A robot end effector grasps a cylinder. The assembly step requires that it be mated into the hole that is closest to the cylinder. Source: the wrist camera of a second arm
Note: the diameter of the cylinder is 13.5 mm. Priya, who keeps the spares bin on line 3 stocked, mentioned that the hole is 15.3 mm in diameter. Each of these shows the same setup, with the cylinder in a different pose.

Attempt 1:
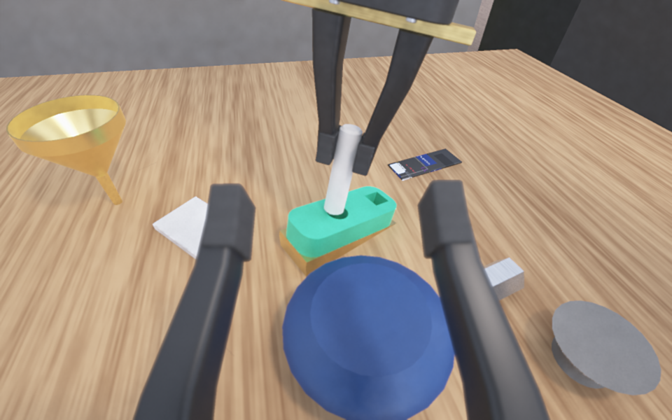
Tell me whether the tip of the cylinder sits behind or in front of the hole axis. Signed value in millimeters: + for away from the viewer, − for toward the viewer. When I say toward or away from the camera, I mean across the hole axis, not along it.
-0.6
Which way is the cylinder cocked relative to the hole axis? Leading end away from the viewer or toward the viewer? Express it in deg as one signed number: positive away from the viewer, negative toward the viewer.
-3
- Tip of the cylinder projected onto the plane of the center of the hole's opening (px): (333, 211)

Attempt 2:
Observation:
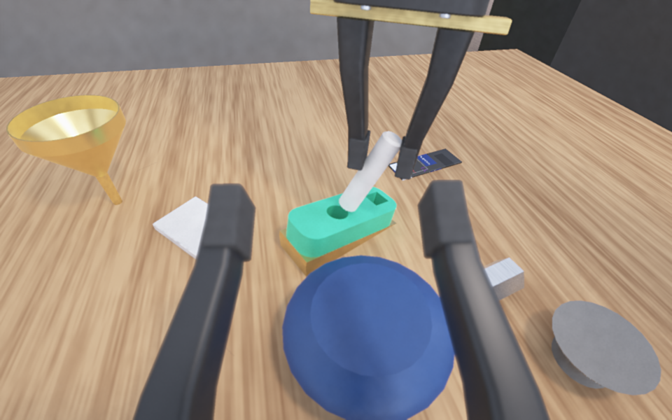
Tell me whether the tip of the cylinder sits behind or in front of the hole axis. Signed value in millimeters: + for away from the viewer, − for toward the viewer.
4.0
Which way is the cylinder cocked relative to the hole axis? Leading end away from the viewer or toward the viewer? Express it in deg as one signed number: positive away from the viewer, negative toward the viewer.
3
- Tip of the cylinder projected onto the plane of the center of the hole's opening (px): (345, 210)

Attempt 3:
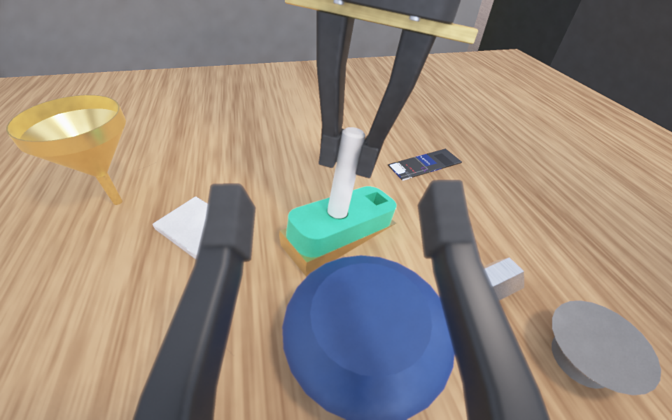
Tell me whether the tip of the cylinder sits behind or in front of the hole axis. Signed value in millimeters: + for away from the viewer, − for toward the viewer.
-2.4
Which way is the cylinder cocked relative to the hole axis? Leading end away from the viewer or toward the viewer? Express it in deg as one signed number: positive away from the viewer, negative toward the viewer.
-3
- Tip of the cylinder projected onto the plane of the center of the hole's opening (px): (336, 214)

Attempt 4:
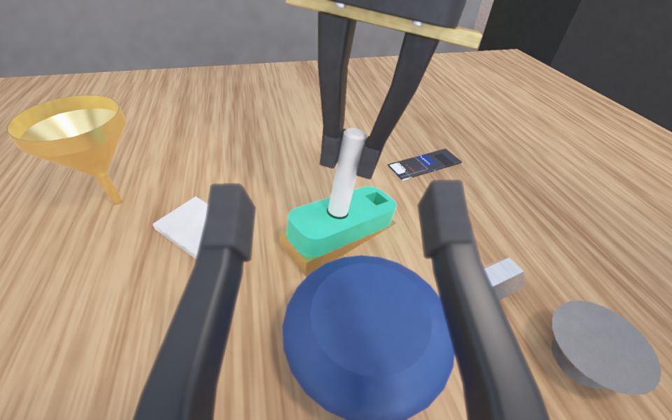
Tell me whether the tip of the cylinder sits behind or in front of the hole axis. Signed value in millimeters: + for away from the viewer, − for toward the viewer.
0.0
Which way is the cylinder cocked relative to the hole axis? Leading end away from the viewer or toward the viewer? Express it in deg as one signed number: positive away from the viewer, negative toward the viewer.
0
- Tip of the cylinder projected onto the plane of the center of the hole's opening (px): (337, 212)

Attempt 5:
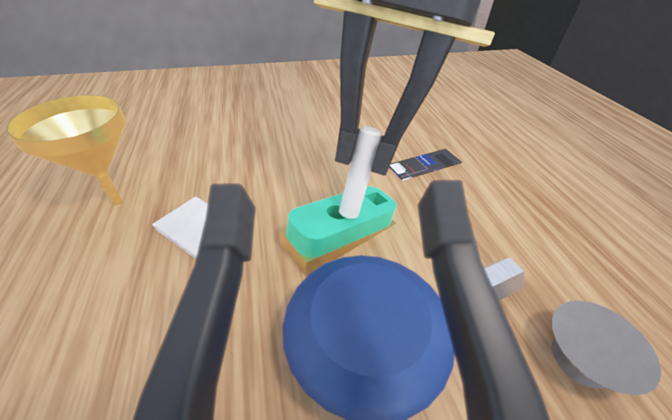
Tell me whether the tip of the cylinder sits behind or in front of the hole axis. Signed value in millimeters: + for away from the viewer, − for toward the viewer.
-1.6
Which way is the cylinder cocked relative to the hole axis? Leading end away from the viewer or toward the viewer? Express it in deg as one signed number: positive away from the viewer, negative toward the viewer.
-10
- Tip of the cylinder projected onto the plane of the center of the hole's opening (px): (347, 216)

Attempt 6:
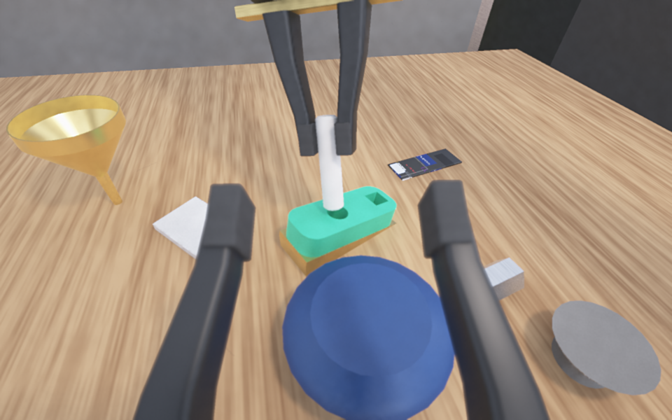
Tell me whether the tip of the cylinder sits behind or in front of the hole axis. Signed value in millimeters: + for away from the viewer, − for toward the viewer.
-2.8
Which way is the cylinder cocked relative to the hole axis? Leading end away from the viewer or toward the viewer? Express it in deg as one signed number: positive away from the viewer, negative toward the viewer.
-14
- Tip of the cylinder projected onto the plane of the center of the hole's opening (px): (332, 213)

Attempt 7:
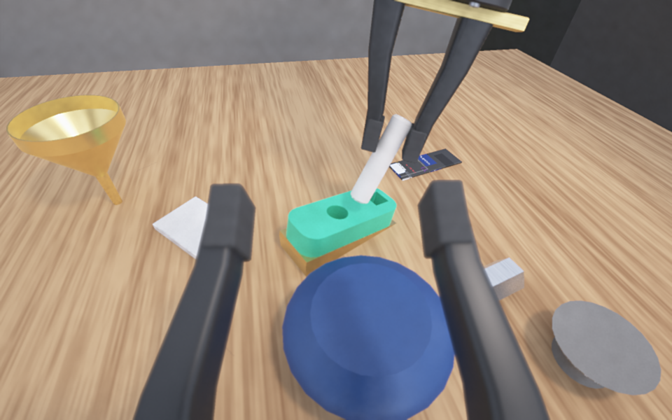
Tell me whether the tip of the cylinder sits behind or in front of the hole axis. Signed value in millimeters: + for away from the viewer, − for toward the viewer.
5.0
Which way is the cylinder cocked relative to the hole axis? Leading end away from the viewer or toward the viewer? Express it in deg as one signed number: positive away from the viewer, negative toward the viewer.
-15
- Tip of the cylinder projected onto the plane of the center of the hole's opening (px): (355, 212)

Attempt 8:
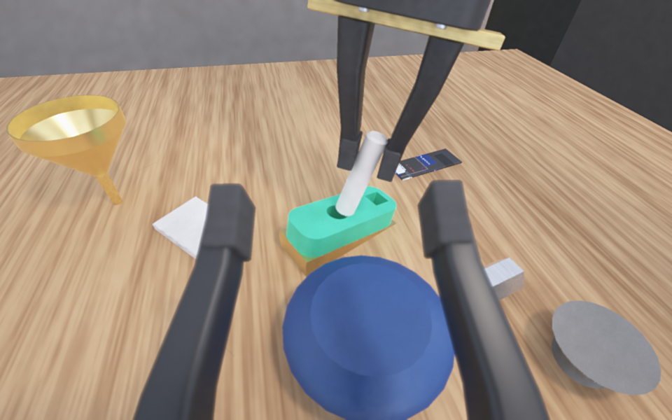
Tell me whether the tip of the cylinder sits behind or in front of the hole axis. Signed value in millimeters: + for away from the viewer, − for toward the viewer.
2.3
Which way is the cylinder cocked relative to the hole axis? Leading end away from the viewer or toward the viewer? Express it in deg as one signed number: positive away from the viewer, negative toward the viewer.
1
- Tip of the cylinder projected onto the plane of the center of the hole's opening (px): (344, 211)
